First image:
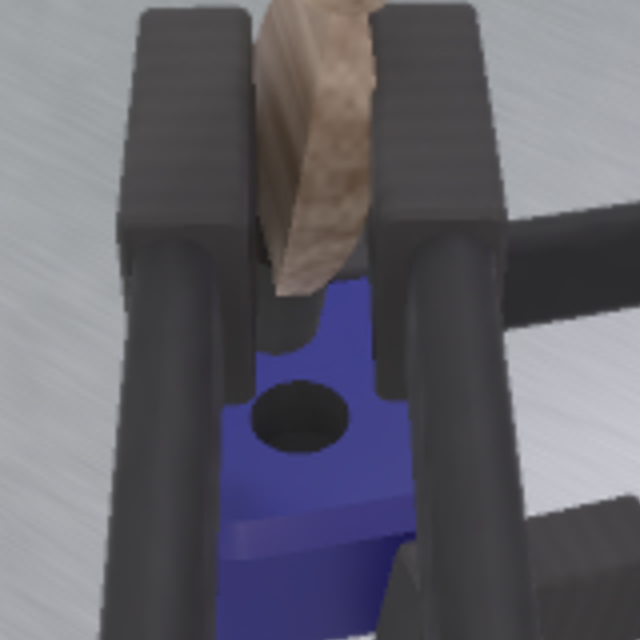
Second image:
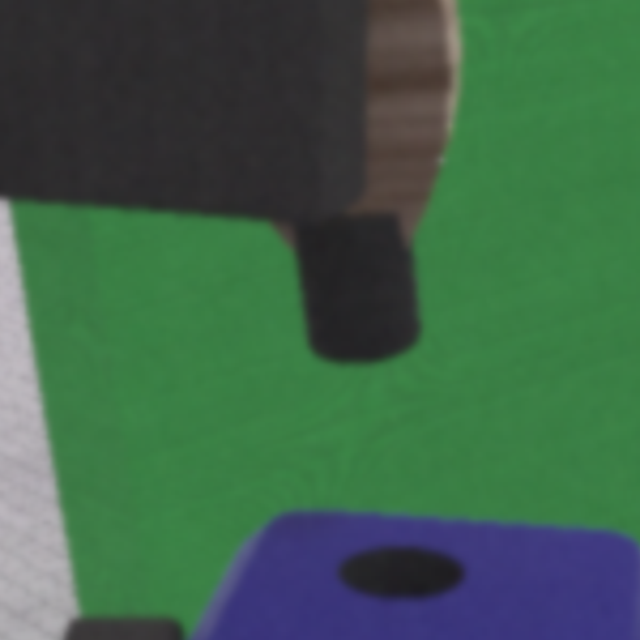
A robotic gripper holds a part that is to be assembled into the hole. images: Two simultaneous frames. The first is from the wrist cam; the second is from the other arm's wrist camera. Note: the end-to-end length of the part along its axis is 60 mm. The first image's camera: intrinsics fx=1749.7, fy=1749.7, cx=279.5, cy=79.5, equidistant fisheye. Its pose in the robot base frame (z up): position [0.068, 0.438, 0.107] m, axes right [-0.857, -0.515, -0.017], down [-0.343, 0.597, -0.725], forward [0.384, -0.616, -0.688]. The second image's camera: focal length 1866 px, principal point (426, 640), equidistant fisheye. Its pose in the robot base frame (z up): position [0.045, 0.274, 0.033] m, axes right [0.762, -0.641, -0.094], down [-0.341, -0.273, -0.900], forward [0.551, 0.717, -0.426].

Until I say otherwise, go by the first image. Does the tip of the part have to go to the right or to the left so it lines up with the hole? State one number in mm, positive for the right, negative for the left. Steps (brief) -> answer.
Tip at (270, 320), hole at (299, 416)
Gap along the axis ≈ 15.0 mm
Pushed straight in, it lands at (276, 447)
Its miss has a component of 24.7 px to the left
Scale that way ≈ 11.87 px/mm
Offset = 24.7 / 11.87 = 2.1 mm
So: 2.1

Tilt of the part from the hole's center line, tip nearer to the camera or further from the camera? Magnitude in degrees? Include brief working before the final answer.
If it were straight, the part would be seen about 45° from end-on
It's seen about 42° from end-on
Its tail end leans 45 - 42 = 3° nearer to the camera, so its tip points further from the camera
So: 3° further

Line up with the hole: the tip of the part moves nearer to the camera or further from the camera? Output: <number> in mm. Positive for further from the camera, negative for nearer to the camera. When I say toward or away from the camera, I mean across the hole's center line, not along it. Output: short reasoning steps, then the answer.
The first image: tip at (270, 320), hole at (299, 416)
The second image: tip at (365, 340), hole at (401, 572)
Let g be the gap along the axis, d the offset away from the first image's camera, and s the offset to the right in the first image
s ≈ -2.1 mm
In the first image it looks 7.5 mm out along the axis: 0.67 g + 0.74 d + 0.01 s = 7.5
In the second image it looks 14.9 mm out along the axis: 0.91 g - 0.13 d - 0.4 s = 14.9
Solving: g = 15.0 mm, d = -3.4 mm
So: 3.4

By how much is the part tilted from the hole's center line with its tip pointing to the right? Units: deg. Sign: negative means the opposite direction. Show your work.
Tip at (270, 320)
30 mm back along its center line: (329, 20)
If it were straight, that would be at (257, 0)
The difference has a component of 71.1 px to the right
At about 15.01 px/mm, that's 71.1 / 15.01 = 4.7 mm
Its tail end leans asin(4.7 / 30) = 9° that way, so its tip points to the left
So: -9

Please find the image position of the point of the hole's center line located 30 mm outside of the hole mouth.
(292, 142)

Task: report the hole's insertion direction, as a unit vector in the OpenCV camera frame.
[0.03, 0.80, 0.60]

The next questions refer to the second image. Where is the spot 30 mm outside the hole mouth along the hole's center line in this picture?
(408, 121)

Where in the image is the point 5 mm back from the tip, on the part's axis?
(356, 269)

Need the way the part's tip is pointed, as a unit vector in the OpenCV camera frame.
[0.09, 0.82, 0.57]

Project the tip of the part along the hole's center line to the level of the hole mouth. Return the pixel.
(363, 552)

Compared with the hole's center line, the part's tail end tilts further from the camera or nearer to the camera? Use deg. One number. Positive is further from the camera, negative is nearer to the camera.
-7

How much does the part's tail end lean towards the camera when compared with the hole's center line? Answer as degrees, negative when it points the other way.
7
